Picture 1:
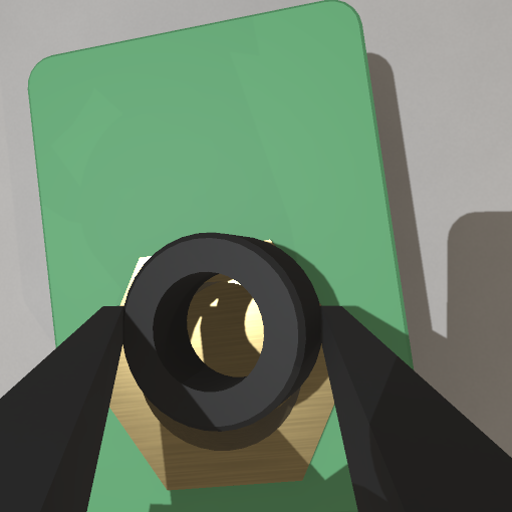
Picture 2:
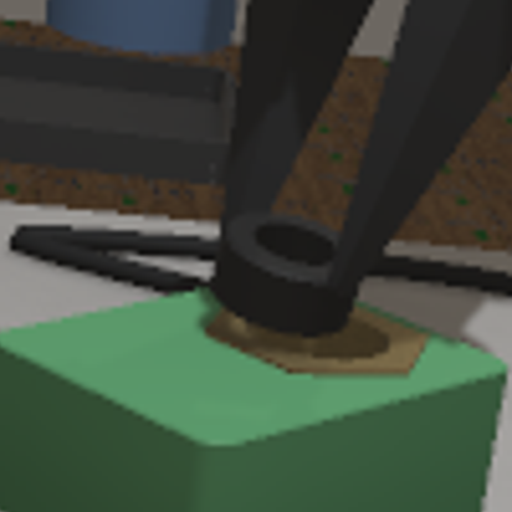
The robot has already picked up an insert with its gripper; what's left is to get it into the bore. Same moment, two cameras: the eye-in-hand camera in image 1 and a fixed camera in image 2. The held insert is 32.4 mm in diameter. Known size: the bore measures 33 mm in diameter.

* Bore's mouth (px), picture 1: [218, 365]
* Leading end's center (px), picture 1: [235, 323]
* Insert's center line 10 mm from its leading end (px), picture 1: [215, 329]
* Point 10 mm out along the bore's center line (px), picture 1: [208, 374]
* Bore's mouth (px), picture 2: [318, 333]
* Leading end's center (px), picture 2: [279, 300]
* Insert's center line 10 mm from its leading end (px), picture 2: [291, 260]
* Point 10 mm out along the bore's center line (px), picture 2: [324, 291]
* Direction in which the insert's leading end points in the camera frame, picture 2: [-0.22, 0.85, 0.49]
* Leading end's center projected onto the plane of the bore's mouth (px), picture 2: [275, 331]
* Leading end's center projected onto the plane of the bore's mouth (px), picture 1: [240, 320]

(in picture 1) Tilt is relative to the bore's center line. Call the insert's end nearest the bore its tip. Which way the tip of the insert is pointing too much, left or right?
It points too much to the right.

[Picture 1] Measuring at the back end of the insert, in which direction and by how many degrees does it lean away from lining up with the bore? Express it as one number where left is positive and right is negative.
+10°

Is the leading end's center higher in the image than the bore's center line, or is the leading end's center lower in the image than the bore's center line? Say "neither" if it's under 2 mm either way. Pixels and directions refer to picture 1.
Higher

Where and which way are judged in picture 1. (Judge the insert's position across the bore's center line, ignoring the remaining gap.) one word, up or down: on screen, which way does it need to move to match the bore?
down

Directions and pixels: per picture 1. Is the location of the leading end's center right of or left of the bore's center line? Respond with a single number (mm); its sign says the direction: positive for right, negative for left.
+4.5

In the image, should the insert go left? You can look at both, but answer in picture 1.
Yes

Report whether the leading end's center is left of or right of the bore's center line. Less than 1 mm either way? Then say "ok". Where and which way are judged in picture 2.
Left
